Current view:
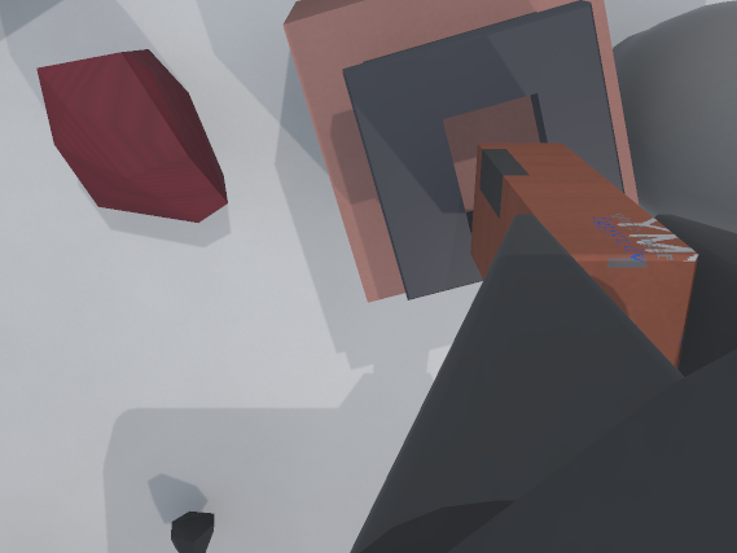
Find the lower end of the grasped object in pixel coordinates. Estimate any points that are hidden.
(514, 198)
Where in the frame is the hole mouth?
(503, 166)
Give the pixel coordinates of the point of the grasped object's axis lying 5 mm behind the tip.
(523, 210)
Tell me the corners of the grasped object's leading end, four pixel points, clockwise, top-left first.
(480, 145), (557, 145), (547, 248), (473, 248)
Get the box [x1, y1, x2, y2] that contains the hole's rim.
[442, 93, 561, 234]
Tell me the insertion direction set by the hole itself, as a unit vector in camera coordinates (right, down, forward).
[0.00, -0.30, 0.96]
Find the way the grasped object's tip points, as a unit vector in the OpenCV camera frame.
[0.00, -0.29, 0.96]
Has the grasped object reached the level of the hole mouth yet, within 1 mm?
No
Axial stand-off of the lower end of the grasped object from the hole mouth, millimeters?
4.9 mm
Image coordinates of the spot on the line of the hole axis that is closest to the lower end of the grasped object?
(511, 175)
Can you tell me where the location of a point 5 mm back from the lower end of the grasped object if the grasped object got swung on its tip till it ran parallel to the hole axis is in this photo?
(523, 210)
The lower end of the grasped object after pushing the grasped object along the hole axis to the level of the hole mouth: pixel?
(506, 187)
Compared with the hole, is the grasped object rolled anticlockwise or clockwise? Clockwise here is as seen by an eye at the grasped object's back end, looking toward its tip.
Clockwise
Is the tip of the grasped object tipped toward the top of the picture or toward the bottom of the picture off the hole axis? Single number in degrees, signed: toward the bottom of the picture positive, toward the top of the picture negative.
0
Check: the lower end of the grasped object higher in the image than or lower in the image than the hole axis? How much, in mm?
3.6 mm lower
